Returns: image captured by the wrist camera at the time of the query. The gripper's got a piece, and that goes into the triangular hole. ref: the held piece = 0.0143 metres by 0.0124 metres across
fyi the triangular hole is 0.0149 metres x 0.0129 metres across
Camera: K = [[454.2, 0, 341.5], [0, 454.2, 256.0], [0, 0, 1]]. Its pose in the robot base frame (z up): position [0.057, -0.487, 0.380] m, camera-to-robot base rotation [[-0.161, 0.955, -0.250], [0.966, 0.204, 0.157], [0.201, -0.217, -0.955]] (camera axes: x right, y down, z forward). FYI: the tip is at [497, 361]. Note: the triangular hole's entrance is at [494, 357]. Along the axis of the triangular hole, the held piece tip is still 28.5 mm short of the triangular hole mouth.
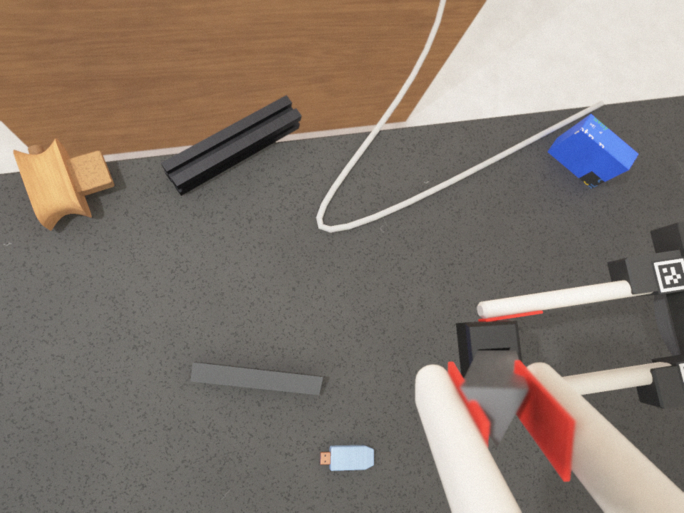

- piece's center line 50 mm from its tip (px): [496, 381]
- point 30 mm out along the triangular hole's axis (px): [510, 364]
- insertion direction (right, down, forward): [0.13, 0.13, 0.98]
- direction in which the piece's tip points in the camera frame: [0.33, 0.10, 0.94]
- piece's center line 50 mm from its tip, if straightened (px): [532, 377]
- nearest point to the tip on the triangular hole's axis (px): [509, 364]
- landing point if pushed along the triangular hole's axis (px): [484, 355]
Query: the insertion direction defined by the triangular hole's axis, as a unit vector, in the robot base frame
[-0.14, 0.31, -0.94]
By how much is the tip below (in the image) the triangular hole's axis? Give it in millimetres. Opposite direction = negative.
-1
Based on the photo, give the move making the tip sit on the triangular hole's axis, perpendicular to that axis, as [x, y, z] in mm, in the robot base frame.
[0.4, 4.3, 1.4]
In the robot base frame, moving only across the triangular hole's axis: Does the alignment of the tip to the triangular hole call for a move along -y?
no
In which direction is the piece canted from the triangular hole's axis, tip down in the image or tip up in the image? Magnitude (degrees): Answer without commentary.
up, 2°
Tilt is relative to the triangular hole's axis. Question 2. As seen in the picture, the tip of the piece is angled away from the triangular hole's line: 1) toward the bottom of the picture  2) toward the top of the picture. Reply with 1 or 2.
2
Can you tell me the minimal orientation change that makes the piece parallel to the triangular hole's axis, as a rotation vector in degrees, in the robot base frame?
[-11, -4, 0]
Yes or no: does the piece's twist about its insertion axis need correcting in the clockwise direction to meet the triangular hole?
No
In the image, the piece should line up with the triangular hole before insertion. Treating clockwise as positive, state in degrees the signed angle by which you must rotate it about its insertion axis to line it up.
-3°
